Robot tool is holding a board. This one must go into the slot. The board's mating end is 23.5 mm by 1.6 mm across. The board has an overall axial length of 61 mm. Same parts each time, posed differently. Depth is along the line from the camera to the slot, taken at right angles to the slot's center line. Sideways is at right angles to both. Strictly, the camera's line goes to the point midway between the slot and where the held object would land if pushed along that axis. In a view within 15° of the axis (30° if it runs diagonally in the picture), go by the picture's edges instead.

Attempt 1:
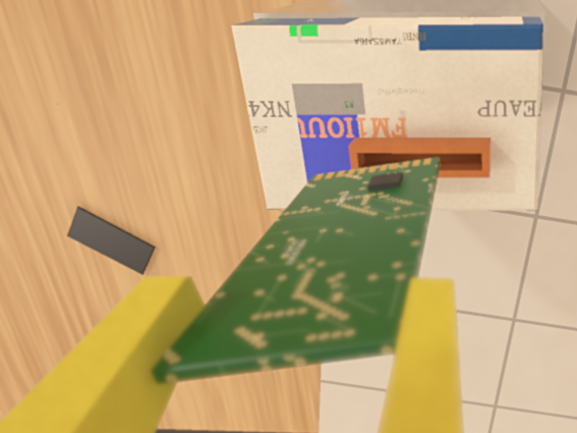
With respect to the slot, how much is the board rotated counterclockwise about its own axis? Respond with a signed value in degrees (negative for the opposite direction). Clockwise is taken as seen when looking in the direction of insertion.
8

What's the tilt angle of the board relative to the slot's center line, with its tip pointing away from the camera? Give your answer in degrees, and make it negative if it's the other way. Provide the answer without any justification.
3

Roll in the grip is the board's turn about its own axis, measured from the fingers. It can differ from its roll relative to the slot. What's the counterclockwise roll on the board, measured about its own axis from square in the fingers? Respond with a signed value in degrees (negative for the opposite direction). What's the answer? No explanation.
8

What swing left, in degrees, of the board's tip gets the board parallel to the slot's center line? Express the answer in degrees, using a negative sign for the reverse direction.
-1
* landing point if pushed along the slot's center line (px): (388,150)

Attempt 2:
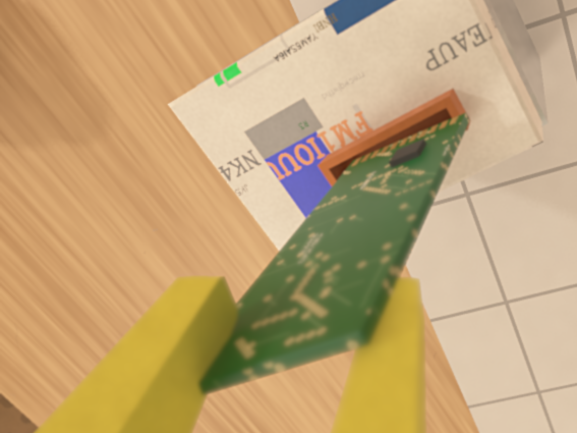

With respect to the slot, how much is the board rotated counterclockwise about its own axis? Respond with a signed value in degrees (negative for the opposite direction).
-3

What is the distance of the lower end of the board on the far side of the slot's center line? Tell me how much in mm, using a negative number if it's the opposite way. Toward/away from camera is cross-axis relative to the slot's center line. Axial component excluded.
-3.6

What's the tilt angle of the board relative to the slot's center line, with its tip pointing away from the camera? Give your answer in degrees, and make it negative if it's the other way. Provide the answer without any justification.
-5

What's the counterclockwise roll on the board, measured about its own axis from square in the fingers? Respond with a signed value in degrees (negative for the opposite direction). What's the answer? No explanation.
24

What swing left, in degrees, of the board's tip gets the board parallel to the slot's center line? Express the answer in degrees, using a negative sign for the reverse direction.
1
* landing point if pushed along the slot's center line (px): (411,138)

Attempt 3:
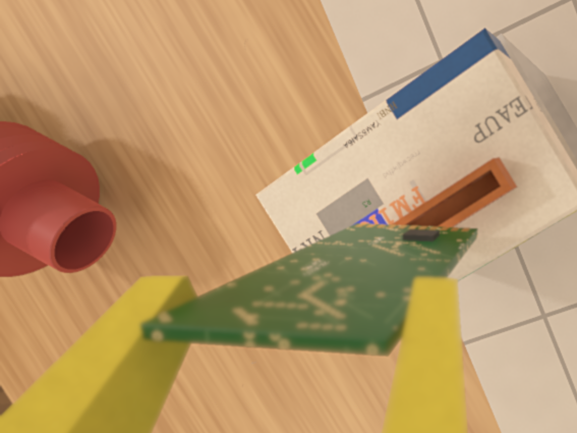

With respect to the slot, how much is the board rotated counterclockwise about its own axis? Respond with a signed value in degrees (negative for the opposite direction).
-34

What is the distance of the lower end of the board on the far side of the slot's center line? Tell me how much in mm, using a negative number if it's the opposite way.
4.5

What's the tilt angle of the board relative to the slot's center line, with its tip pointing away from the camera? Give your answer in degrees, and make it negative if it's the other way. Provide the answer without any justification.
5

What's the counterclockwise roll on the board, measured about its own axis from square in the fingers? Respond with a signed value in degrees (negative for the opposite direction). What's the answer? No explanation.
-1

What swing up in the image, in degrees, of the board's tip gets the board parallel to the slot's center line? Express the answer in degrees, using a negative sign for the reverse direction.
-3
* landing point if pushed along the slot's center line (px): (423,227)

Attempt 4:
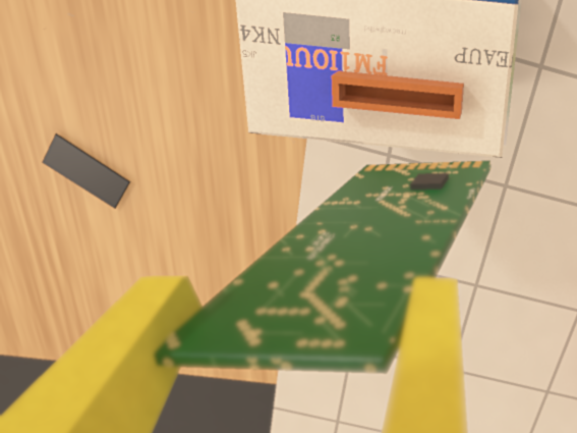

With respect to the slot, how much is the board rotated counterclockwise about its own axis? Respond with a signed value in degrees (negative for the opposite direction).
10

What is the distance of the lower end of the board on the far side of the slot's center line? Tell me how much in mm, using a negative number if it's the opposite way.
0.2

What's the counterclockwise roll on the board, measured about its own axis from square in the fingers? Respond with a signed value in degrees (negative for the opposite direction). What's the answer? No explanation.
4

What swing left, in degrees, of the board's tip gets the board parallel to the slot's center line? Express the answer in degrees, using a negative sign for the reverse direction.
7
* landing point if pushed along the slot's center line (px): (442,126)
